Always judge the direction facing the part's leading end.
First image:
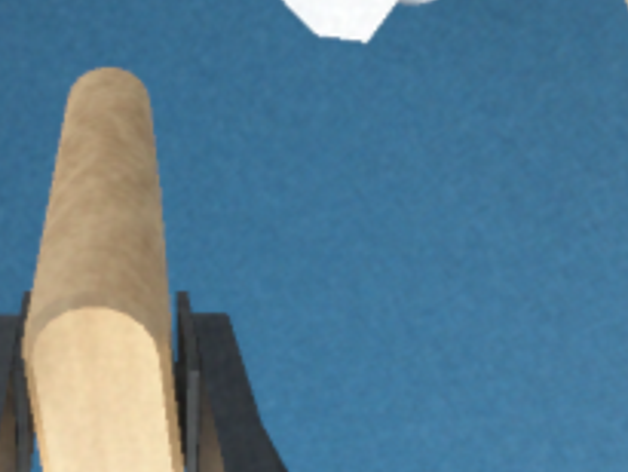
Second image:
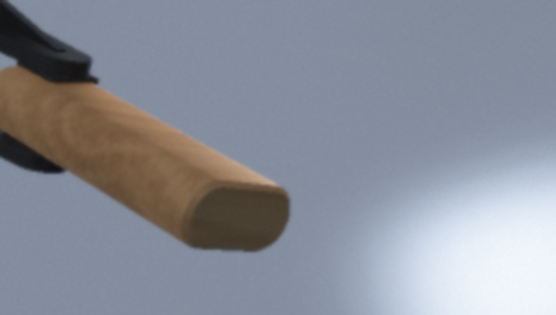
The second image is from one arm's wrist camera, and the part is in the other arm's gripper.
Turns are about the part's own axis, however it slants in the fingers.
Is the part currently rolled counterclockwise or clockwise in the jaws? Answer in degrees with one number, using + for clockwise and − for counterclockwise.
6
